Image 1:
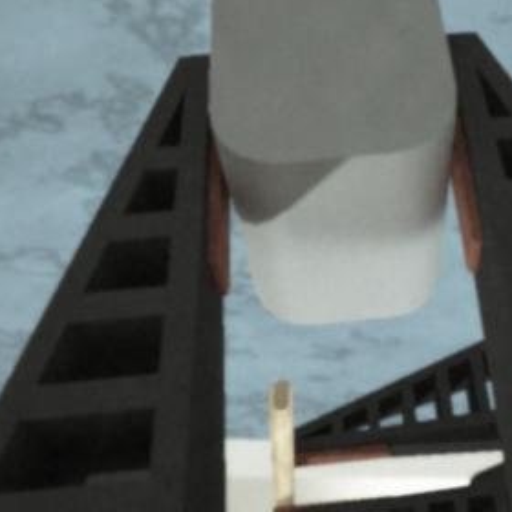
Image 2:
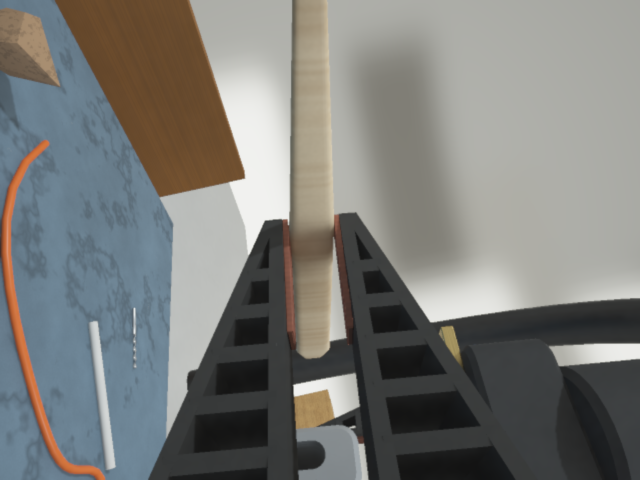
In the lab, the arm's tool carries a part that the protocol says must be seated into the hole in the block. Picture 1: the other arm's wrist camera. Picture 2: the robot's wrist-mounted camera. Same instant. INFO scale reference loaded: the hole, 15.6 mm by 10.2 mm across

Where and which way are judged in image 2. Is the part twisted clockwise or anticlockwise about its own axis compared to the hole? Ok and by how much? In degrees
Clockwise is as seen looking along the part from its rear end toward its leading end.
anticlockwise, 2°

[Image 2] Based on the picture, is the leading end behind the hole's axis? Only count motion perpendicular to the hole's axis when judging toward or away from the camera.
yes

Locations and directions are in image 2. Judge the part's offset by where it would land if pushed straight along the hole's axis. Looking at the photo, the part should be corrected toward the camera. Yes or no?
Yes

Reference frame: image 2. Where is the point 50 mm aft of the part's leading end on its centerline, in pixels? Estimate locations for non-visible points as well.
(311, 237)

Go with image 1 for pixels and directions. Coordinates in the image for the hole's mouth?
(327, 194)

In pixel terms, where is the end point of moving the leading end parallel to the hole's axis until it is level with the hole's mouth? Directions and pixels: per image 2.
(320, 419)

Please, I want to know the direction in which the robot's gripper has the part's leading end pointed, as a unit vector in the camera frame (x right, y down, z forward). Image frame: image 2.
[-0.01, 0.69, 0.73]

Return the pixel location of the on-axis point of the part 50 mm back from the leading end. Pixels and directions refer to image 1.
(284, 485)

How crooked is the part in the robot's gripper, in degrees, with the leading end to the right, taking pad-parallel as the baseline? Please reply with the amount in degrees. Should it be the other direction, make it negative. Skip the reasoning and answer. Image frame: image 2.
-3

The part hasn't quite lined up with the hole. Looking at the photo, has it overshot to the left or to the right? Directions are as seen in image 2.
It has overshot to the right.

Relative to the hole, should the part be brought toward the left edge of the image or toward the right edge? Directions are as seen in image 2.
It should be brought toward the left edge.

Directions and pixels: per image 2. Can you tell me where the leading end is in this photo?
(312, 354)

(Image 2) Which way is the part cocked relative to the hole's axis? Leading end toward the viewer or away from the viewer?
toward

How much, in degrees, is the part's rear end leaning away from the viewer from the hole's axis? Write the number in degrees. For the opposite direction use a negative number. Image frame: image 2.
4

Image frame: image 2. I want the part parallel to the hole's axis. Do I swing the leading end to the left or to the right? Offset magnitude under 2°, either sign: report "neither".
right

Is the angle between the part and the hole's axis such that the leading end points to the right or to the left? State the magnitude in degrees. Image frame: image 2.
left, 4°

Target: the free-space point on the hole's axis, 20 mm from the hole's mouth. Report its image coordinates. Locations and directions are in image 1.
(334, 260)

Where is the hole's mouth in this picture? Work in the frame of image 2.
(304, 455)

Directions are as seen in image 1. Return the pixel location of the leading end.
(280, 395)

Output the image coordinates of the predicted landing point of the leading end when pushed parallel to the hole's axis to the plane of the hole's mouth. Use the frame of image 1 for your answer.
(239, 246)

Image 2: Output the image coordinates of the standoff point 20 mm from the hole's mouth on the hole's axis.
(300, 439)
